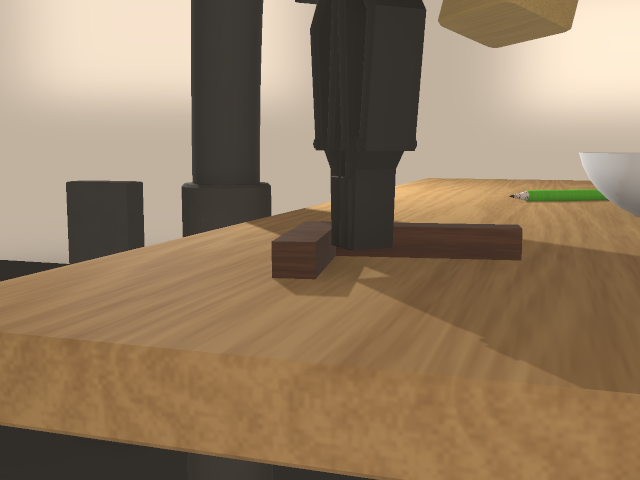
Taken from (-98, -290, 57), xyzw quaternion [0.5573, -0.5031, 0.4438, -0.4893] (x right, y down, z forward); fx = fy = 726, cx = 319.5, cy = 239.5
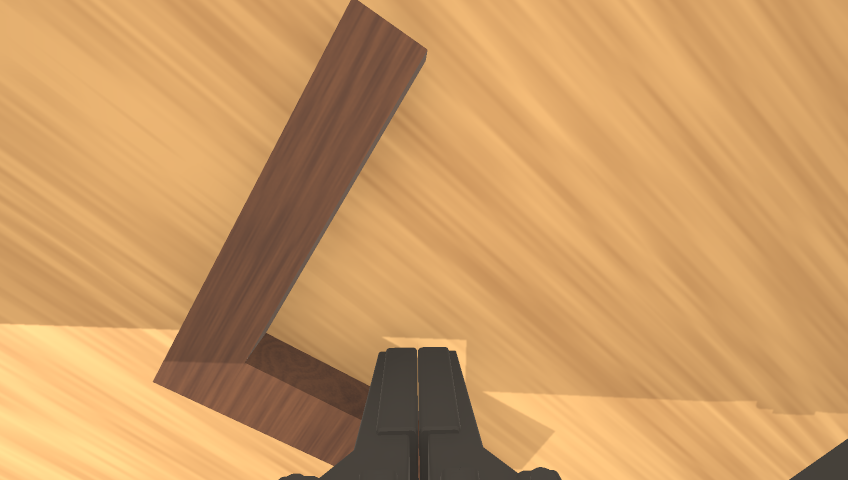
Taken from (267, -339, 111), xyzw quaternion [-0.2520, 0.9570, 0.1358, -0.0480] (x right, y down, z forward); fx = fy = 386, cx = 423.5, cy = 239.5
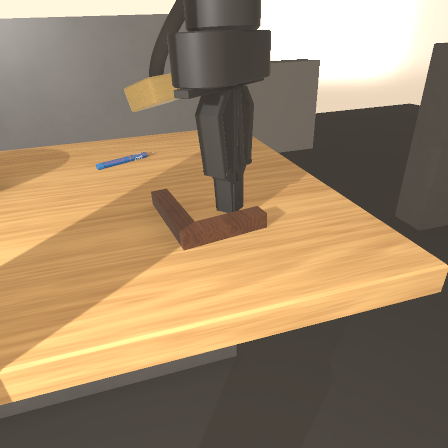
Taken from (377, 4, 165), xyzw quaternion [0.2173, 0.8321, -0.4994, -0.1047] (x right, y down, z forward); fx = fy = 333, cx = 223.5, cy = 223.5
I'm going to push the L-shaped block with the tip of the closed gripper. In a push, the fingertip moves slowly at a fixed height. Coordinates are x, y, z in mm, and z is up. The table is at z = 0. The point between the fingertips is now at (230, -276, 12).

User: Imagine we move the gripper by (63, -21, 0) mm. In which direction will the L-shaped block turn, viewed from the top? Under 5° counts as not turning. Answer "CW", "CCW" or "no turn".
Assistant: CCW

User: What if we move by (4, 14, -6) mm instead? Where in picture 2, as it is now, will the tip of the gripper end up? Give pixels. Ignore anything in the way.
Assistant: (386, 396)

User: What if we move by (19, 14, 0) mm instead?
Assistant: (340, 388)
